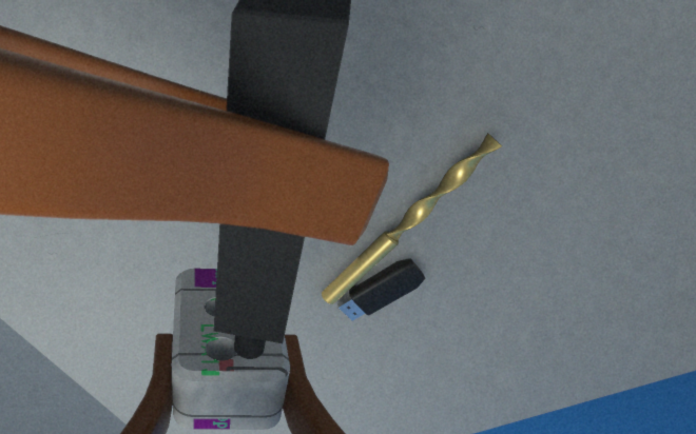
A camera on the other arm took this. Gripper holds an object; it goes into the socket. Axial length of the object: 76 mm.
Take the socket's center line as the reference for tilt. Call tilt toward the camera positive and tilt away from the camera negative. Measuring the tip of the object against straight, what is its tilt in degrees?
-5.0°
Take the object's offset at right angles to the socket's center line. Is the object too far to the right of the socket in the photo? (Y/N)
Y
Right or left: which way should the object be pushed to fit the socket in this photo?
It should be pushed to the left.
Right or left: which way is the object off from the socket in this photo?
It's off to the right.
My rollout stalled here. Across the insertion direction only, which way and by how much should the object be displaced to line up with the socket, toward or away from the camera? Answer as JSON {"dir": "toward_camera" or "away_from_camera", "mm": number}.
{"dir": "away_from_camera", "mm": 7.4}
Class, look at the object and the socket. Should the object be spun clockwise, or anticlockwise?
anticlockwise
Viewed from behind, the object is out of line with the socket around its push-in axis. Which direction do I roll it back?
Counterclockwise
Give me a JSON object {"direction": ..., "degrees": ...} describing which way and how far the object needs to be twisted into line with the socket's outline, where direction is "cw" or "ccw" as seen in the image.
{"direction": "ccw", "degrees": 13.1}
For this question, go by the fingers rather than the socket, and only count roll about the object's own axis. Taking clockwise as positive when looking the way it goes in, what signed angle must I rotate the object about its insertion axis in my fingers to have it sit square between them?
-31.2°
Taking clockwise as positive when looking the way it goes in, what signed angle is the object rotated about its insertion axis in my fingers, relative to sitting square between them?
31.2°
